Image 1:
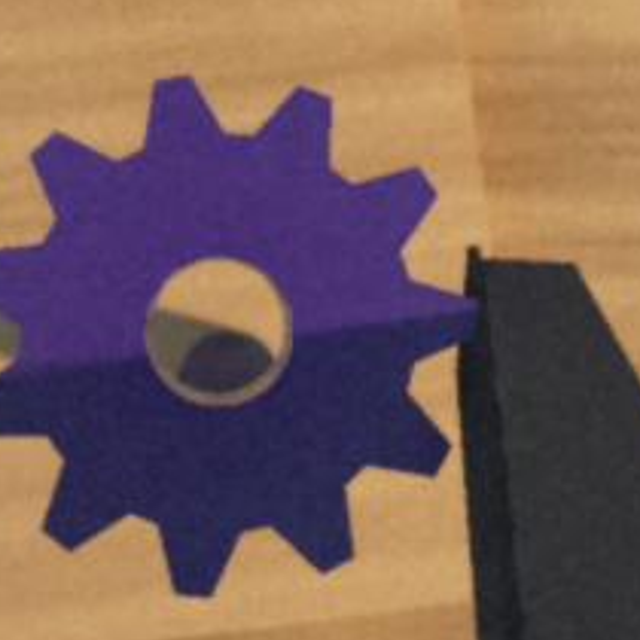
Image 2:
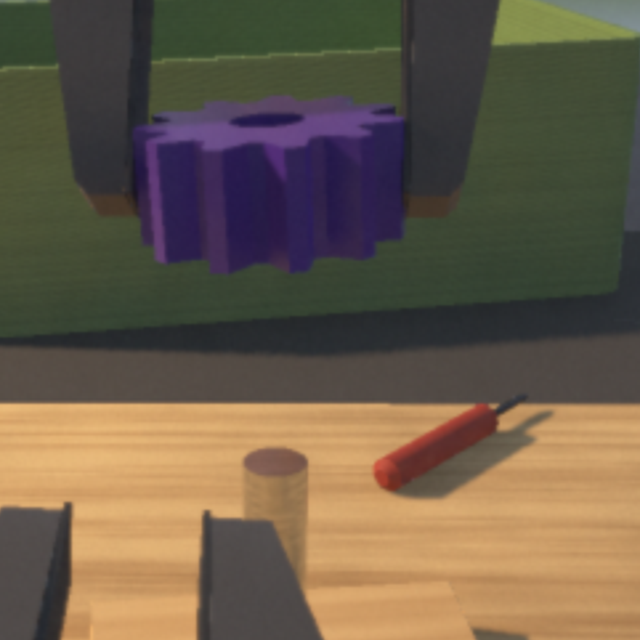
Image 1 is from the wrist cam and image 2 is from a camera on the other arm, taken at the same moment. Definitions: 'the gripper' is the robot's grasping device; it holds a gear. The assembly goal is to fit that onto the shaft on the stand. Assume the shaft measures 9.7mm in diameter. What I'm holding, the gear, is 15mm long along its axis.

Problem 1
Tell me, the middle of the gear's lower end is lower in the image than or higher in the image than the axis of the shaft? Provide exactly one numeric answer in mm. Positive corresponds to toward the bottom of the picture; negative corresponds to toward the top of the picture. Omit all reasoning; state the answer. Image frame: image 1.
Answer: -5.2
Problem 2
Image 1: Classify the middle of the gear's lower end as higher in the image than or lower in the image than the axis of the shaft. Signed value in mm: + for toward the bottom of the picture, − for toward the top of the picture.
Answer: -5.2
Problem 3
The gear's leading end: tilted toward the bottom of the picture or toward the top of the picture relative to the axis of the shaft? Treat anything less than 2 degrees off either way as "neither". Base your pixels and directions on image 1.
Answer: neither
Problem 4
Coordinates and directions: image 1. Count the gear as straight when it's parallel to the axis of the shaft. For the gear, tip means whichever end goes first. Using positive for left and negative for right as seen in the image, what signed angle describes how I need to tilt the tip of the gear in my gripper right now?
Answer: -2.3°
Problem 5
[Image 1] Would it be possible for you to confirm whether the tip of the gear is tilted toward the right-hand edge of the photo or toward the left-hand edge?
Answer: It is tilted toward the left-hand edge.
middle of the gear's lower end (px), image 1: (217, 326)
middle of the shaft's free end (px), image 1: (229, 383)
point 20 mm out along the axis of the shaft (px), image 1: (222, 389)
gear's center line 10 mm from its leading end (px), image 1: (218, 329)
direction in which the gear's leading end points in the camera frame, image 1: [-0.06, 0.13, 0.99]
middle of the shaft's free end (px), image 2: (275, 461)
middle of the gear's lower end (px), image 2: (272, 234)
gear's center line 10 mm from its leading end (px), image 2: (269, 160)
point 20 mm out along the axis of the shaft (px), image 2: (274, 336)
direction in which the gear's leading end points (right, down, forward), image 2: [0.07, 0.93, 0.37]
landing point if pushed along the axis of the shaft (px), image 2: (273, 478)
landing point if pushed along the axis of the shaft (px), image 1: (231, 326)
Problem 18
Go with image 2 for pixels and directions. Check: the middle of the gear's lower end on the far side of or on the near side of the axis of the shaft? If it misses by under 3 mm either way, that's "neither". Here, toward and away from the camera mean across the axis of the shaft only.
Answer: near side
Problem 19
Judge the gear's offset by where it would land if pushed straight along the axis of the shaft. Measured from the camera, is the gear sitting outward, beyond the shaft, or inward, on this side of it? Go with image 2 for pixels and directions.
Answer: Inward
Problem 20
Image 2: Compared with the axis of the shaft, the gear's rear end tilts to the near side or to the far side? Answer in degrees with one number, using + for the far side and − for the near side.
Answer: 1.1
